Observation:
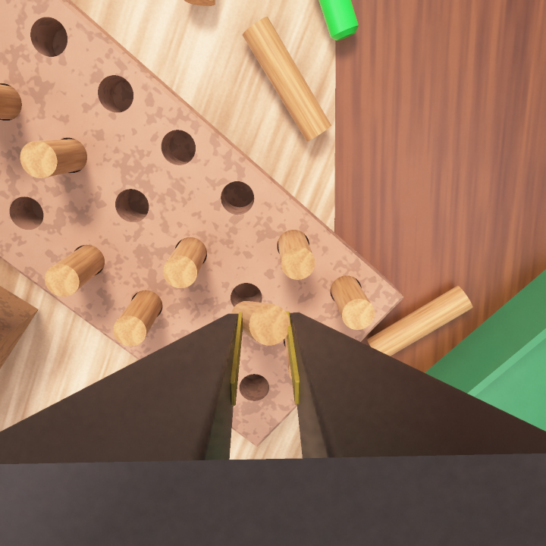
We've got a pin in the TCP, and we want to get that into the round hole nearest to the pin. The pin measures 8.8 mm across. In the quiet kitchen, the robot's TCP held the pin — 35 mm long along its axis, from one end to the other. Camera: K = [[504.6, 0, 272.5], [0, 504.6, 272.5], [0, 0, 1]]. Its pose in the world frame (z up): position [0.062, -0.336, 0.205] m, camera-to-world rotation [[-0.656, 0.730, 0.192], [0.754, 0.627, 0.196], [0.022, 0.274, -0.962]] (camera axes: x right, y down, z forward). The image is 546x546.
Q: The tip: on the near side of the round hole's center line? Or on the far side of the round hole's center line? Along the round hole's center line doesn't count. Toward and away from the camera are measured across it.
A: Far side

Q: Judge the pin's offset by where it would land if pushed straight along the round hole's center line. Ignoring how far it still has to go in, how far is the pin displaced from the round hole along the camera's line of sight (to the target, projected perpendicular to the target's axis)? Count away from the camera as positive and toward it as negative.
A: +0.9 mm

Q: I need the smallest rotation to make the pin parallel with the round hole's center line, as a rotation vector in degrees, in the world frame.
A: [-4, 20, 0]

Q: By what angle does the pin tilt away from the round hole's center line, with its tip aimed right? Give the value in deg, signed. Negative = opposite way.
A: -8

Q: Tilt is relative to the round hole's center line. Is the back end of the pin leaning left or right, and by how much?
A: Right, 8°

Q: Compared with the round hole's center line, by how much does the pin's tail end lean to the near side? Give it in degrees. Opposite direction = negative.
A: +19

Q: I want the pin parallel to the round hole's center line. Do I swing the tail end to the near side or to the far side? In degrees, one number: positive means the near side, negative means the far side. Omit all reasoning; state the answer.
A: -19

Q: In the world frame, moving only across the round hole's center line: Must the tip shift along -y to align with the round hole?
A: Yes

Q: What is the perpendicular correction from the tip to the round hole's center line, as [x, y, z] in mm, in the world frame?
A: [-0.4, -0.9, 0.0]

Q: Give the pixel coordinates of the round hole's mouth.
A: [246, 298]

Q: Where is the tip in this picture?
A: [246, 316]

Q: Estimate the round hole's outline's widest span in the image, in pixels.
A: 32 px

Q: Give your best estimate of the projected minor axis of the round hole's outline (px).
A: 30 px

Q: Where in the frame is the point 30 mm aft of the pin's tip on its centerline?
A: [265, 323]

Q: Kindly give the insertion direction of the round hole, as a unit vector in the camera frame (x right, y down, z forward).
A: [-0.02, -0.27, 0.96]

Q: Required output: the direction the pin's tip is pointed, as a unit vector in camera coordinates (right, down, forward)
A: [-0.19, 0.04, 0.98]

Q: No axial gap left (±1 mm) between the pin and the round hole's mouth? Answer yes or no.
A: No

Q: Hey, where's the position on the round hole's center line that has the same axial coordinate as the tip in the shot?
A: [244, 313]

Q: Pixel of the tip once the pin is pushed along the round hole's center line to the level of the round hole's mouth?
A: [247, 300]

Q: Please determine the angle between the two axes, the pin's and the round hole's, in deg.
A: 20°
